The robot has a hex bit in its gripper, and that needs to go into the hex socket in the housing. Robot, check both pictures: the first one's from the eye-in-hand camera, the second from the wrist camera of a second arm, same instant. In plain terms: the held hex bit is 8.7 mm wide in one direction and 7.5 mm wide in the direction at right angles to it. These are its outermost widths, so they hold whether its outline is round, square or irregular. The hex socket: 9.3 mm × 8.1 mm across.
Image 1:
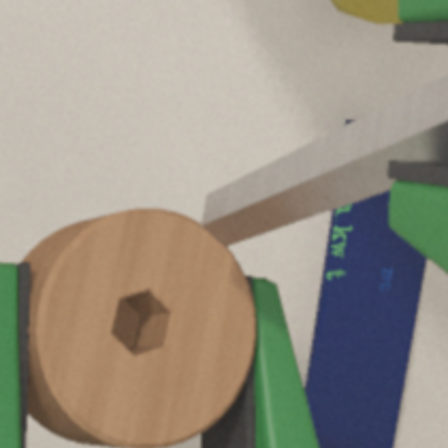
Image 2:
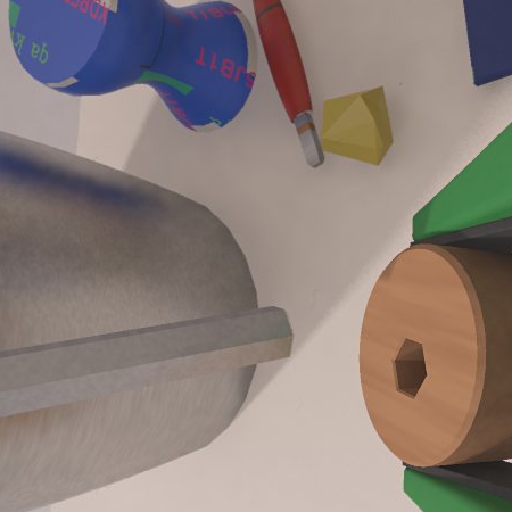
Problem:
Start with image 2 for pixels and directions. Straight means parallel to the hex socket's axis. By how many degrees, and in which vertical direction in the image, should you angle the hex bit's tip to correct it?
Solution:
11.6° down

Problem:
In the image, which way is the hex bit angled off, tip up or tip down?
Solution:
Tip up

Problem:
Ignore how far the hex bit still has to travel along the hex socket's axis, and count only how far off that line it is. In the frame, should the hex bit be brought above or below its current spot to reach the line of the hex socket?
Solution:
Below

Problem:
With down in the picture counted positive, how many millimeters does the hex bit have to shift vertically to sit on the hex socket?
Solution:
5.2 mm

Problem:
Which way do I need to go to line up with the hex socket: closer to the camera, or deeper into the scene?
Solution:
Closer to the camera.

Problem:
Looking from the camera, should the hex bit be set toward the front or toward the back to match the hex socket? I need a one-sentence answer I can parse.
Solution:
It should be set toward the front.

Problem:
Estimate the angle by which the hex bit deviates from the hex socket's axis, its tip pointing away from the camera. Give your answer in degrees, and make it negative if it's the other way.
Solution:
-0.8
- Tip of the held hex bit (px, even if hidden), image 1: (229, 216)
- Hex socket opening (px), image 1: (143, 322)
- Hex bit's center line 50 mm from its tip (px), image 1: (378, 153)
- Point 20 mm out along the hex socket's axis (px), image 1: (212, 316)
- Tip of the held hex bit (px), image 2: (284, 330)
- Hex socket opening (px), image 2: (408, 367)
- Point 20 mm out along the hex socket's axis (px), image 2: (286, 366)
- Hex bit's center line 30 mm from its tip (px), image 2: (82, 368)
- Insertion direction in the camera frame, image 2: [0.85, 0.00, 0.53]
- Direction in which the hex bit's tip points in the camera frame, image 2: [0.84, -0.20, 0.50]
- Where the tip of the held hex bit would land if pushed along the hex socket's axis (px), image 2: (364, 333)
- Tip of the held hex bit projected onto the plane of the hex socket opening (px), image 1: (179, 226)

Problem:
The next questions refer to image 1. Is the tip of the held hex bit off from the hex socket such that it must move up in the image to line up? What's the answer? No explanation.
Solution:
No

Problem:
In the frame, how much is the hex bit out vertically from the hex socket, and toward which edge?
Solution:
12.6 mm, toward the top edge
